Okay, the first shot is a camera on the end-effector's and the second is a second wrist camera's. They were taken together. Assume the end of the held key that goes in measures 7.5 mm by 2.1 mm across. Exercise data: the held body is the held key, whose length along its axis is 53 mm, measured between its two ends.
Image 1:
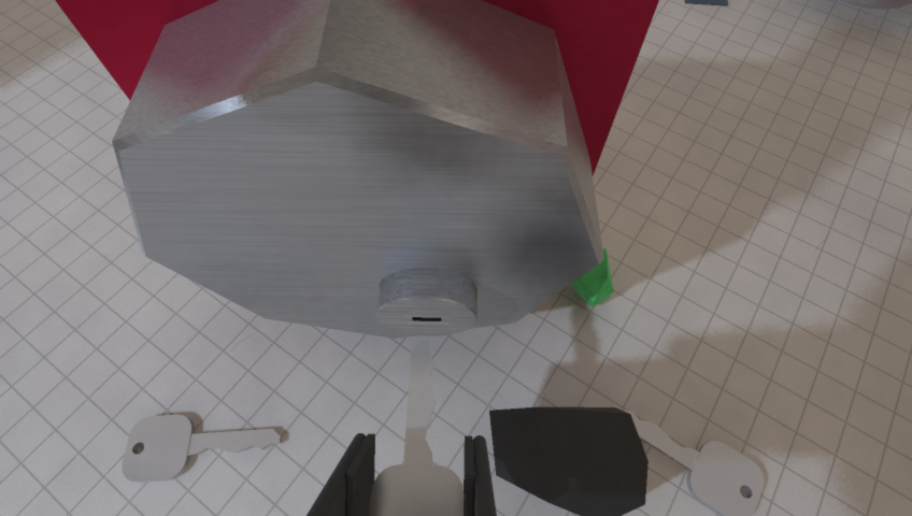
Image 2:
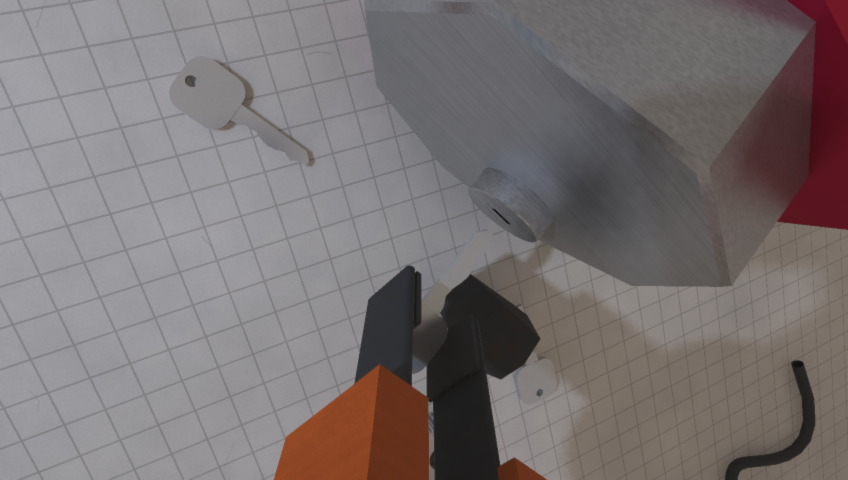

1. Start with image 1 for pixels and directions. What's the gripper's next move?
It's lined up and straight, so guide it straight in.

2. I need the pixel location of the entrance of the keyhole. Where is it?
(426, 319)

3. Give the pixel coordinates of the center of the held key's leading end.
(425, 341)

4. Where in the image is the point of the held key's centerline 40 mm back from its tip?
(417, 505)

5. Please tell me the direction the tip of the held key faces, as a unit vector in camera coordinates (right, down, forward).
[0.02, -0.87, 0.49]

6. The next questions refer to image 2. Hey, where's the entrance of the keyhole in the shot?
(501, 216)

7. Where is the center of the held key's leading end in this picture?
(489, 232)

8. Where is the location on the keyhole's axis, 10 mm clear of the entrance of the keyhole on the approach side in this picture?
(482, 240)

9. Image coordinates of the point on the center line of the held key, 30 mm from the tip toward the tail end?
(432, 304)

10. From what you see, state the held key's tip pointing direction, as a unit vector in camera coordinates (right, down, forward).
[0.62, -0.78, 0.10]

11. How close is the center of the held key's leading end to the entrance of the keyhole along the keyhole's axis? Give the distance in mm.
6.6 mm

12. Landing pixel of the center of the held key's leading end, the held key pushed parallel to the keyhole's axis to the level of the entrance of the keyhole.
(501, 216)

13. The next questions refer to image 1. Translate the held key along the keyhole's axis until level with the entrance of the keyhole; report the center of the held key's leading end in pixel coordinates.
(426, 318)
